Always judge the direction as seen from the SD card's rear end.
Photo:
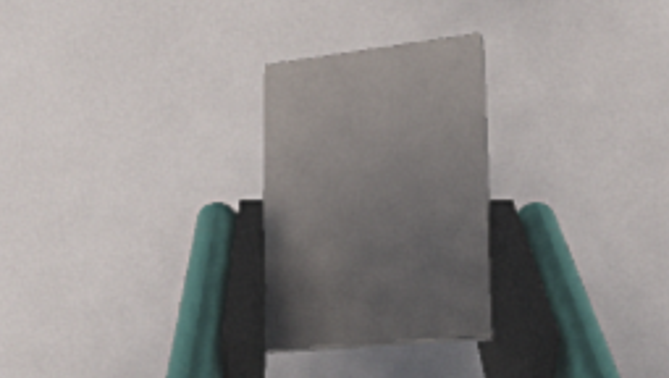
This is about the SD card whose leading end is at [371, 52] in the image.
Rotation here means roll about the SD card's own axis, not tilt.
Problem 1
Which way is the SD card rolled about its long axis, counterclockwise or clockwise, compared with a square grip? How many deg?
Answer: counterclockwise, 20°

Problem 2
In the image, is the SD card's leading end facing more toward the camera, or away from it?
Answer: away

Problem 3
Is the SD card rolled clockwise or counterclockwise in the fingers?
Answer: counterclockwise
